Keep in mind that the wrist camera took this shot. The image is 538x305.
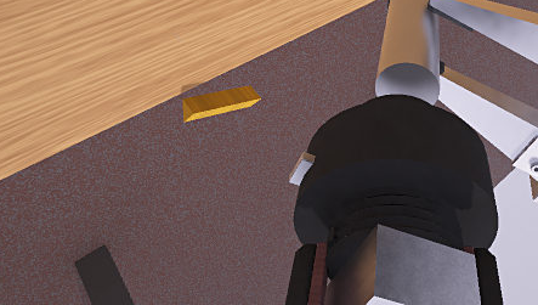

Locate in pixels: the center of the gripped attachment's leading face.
(396, 129)

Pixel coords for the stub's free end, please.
(407, 89)

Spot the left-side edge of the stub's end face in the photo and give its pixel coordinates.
(375, 86)

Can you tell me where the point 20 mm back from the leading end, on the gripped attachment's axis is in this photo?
(395, 192)

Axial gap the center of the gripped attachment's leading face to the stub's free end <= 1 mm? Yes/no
no

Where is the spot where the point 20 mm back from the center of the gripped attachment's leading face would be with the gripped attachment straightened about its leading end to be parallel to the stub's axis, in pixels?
(390, 189)

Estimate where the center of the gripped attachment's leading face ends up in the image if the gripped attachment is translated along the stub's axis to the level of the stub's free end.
(400, 91)

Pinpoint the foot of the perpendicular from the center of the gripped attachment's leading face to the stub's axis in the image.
(404, 127)

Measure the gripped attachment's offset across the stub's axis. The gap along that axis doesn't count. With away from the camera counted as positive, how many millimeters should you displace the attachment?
-1 mm

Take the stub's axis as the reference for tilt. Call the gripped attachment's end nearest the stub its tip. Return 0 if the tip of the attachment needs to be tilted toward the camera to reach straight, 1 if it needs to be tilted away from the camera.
1

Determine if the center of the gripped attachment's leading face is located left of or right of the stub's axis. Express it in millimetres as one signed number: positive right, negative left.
-2

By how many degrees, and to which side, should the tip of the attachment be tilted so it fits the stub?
4° to the right

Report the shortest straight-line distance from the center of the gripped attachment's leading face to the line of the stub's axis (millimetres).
2
